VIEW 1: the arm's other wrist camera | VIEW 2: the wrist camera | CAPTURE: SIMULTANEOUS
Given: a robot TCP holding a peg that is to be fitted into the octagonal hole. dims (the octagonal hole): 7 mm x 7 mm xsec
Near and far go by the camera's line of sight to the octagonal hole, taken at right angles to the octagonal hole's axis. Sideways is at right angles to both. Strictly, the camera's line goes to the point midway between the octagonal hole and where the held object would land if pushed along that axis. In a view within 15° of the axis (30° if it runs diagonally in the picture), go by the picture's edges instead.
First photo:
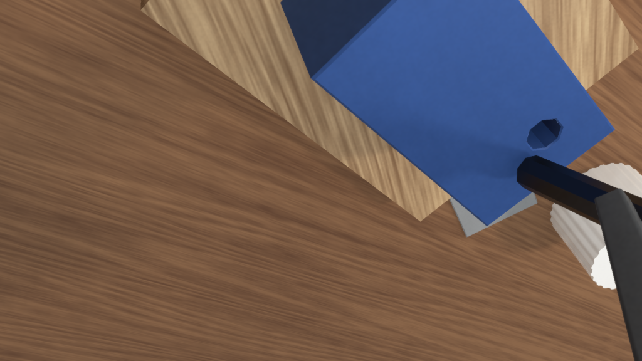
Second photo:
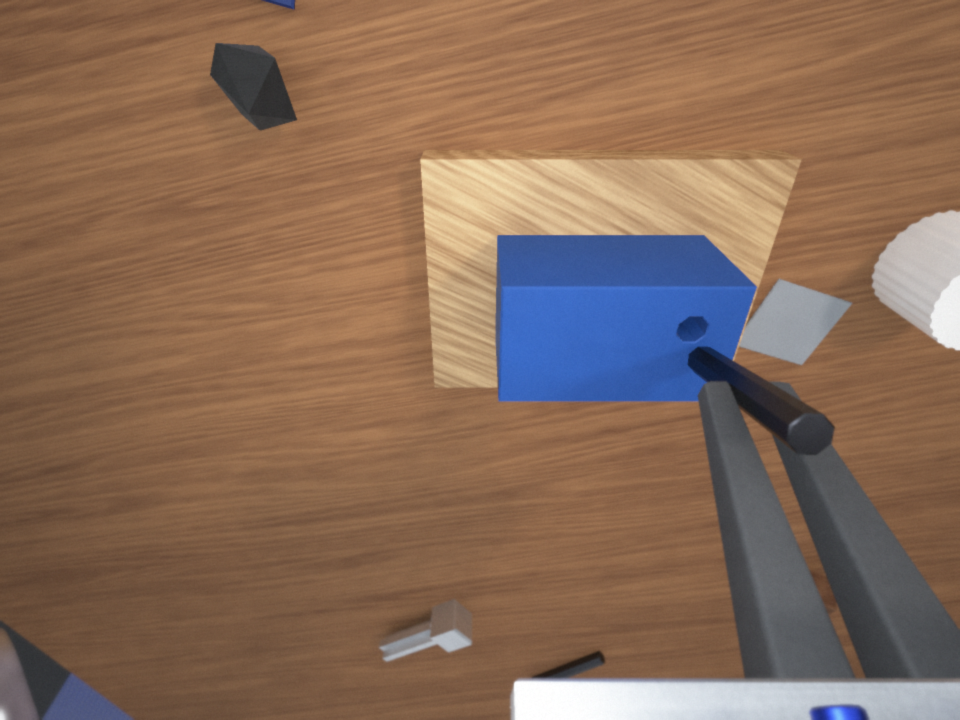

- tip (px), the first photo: x=528, y=171
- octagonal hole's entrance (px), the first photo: x=544, y=135
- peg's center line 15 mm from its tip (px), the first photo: x=584, y=195
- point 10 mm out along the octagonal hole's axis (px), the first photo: x=570, y=164
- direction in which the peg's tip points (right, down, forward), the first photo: [-0.39, -0.32, 0.86]
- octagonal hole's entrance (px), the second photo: x=692, y=330
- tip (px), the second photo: x=701, y=359
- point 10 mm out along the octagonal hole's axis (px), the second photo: x=707, y=352
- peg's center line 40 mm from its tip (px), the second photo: x=781, y=414
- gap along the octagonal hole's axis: 2.5 mm
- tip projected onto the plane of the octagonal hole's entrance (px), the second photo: x=698, y=354
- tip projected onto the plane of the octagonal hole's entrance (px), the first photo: x=523, y=164
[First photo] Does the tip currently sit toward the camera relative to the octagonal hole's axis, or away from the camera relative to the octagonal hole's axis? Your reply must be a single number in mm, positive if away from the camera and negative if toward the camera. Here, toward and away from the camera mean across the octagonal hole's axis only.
3.3
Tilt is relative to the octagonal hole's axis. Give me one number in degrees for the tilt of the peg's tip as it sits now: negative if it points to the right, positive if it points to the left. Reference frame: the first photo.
+20.0°
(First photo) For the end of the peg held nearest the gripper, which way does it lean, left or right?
right
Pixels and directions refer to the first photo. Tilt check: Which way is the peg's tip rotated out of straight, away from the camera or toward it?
The tip is rotated 5.6° away from the camera.
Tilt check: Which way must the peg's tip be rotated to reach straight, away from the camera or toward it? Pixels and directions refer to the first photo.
The tip must be rotated 5.6° toward the camera.
